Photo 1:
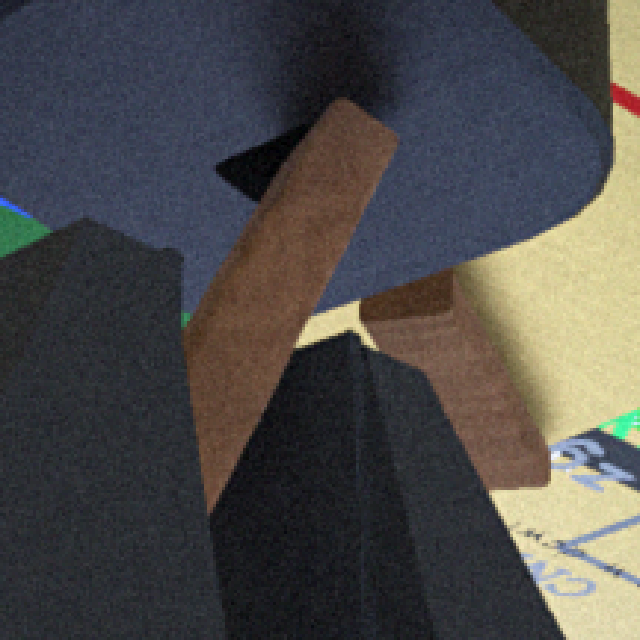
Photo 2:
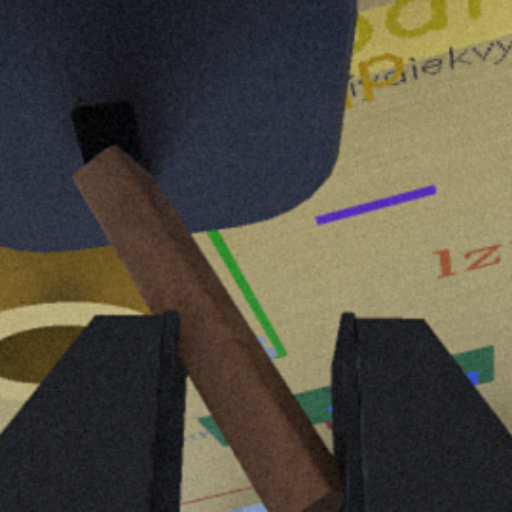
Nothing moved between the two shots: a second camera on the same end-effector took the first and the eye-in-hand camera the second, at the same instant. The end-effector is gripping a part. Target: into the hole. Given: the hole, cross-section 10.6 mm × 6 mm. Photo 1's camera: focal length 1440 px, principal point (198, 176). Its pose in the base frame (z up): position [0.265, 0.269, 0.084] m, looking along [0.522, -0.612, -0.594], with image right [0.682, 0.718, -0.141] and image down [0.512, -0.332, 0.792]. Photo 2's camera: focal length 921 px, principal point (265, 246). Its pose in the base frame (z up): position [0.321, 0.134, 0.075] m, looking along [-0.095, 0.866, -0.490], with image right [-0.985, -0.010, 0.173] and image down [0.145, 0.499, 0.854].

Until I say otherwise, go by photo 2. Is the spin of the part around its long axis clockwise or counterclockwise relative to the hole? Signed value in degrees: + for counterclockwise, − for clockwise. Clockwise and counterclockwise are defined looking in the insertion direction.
23

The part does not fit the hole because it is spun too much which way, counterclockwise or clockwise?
counterclockwise

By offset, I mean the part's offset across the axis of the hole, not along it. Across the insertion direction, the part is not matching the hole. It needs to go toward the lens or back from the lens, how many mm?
Toward the lens, 5.0 mm.

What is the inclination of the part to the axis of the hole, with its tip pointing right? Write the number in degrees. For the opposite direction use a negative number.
-20

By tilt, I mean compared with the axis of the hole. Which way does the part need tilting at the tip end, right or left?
Right

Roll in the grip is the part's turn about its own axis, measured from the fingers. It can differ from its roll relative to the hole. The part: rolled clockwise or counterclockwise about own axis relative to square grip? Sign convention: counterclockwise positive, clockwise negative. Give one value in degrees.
23

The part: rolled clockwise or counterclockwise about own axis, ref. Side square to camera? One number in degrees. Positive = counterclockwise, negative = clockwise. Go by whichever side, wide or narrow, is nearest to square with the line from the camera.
12

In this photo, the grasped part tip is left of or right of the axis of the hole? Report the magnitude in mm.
Right, 0.3 mm

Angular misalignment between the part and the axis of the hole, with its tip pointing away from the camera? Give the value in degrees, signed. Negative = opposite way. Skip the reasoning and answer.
2

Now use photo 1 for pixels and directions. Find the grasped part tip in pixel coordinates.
(336, 159)

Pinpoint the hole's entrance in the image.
(286, 164)

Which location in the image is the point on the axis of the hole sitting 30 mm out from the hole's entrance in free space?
(236, 537)

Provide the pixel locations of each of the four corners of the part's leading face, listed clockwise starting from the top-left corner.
(339, 93), (403, 138), (333, 220), (272, 178)

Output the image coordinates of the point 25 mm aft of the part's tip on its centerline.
(207, 390)

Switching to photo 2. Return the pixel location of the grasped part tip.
(116, 179)

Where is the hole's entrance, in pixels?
(108, 137)

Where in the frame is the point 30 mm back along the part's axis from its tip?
(262, 418)

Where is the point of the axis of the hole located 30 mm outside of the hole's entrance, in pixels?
(140, 423)

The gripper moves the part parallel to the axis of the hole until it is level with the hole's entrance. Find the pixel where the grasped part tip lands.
(114, 166)

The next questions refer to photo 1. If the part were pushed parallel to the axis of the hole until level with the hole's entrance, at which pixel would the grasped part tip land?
(338, 142)
